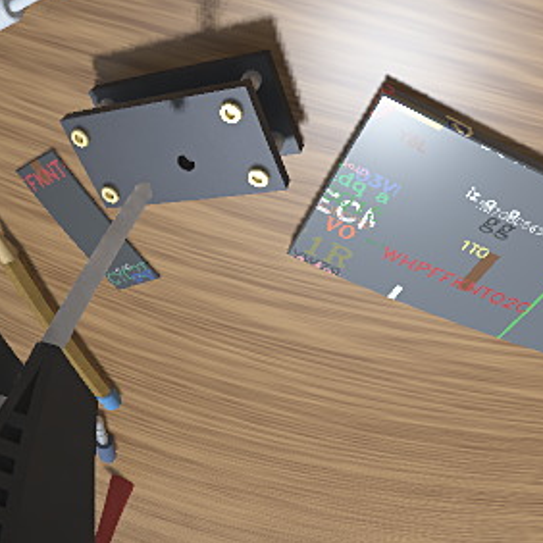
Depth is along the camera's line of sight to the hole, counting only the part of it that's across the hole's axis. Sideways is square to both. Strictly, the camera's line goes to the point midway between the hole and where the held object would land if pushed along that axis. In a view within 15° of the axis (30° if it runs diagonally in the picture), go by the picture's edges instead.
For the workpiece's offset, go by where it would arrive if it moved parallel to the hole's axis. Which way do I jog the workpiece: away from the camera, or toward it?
away
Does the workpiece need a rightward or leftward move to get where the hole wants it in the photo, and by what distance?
Rightward, 4.8 mm
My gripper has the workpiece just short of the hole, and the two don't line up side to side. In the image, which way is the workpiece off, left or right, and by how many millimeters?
Left, 4.8 mm
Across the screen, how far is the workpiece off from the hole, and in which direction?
4.8 mm to the left
